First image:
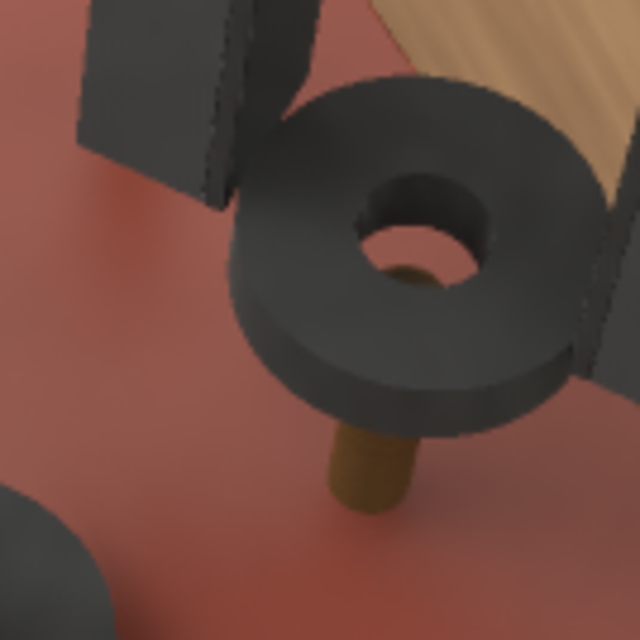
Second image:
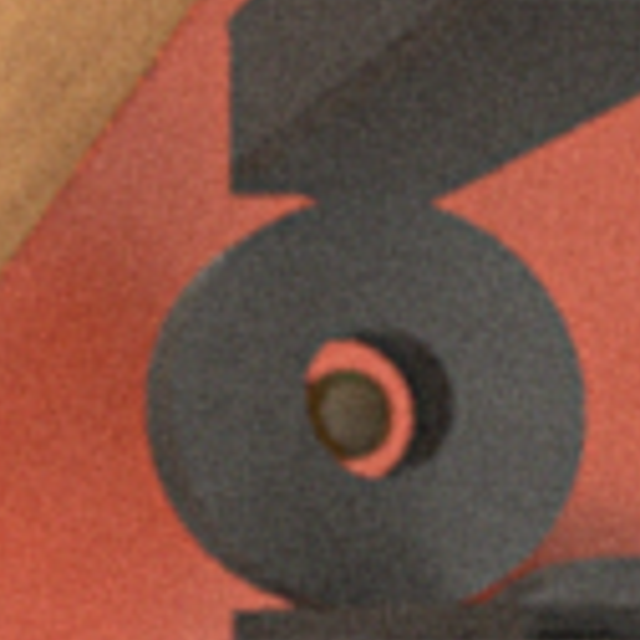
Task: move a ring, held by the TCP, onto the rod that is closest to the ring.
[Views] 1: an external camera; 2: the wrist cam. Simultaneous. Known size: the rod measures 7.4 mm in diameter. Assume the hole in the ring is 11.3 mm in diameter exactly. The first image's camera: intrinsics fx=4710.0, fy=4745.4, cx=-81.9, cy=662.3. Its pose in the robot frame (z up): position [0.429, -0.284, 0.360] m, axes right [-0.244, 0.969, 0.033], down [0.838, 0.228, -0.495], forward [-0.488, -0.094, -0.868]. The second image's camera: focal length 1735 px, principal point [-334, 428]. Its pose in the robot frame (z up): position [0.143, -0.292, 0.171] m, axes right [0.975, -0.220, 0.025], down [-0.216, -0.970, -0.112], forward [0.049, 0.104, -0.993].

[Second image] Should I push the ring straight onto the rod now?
Yes. It's lined up and straight, so push it straight on.
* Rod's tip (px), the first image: [408, 294]
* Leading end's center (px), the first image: [413, 281]
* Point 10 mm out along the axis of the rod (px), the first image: [423, 224]
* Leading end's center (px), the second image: [339, 413]
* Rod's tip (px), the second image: [354, 412]
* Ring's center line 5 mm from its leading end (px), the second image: [366, 405]
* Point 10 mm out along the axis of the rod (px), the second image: [411, 395]
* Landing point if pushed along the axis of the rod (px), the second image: [338, 413]
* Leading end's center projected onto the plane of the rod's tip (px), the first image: [413, 282]

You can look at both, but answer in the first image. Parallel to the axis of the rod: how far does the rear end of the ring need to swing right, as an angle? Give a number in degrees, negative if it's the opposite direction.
0

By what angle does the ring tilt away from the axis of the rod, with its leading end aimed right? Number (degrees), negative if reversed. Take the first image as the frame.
0
